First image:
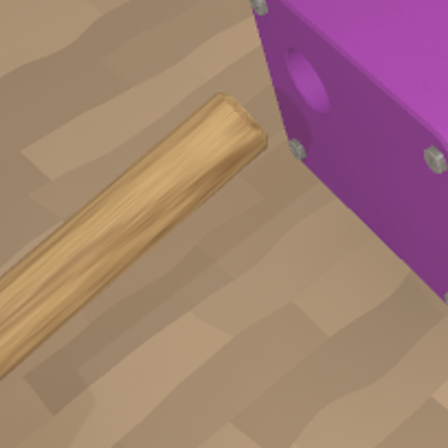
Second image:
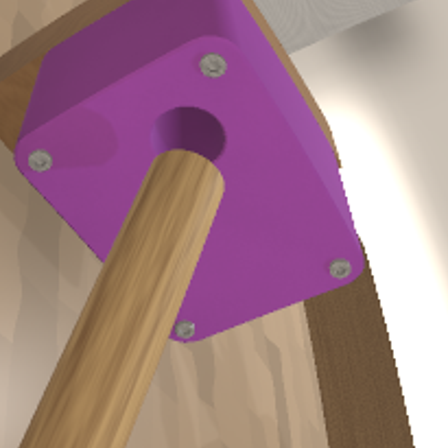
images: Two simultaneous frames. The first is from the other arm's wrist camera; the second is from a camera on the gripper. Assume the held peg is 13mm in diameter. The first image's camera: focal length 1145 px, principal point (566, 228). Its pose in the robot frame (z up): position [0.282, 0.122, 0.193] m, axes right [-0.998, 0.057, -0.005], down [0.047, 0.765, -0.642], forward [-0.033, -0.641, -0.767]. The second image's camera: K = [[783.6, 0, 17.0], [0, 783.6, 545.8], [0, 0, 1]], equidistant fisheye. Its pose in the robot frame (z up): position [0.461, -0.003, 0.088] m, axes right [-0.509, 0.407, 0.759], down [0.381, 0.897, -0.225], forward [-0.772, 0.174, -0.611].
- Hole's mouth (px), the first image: (307, 82)
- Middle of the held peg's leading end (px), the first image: (248, 114)
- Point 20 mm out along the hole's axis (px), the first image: (210, 135)
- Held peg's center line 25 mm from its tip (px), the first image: (138, 209)
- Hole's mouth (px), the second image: (187, 139)
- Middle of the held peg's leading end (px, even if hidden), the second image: (189, 174)
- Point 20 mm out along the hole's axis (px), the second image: (189, 198)
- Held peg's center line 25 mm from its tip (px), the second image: (145, 276)
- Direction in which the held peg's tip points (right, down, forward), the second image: [0.38, -0.88, 0.29]
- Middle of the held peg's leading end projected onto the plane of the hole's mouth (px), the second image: (188, 139)
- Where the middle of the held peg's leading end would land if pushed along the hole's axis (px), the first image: (307, 82)
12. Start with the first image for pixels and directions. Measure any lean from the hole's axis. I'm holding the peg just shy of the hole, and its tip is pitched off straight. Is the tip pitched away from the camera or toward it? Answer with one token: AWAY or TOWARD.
TOWARD
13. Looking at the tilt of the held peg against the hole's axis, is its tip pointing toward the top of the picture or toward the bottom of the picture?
Up
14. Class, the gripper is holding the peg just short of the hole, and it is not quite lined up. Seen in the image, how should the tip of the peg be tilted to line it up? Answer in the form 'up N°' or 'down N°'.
down 12°
